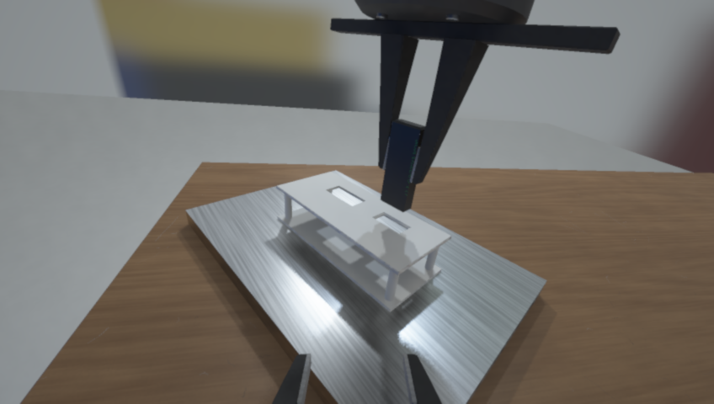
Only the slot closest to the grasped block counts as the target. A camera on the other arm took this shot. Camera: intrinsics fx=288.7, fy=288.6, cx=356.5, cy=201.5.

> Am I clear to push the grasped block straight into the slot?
Yes. It's lined up and straight, so push it straight in.
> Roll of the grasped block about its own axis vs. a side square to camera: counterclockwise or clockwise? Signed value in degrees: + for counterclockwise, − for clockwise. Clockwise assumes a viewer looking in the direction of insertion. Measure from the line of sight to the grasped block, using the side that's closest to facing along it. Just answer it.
-35
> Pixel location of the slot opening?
x=391, y=222
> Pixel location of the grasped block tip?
x=395, y=205
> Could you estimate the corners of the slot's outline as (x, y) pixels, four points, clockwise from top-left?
x=374, y=217, x=384, y=213, x=408, y=227, x=399, y=232
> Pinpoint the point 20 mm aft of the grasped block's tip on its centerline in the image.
x=401, y=172
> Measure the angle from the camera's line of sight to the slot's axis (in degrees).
59
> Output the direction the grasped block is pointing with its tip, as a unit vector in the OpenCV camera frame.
[-0.10, 0.87, 0.48]
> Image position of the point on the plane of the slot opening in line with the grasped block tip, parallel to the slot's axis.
x=392, y=222
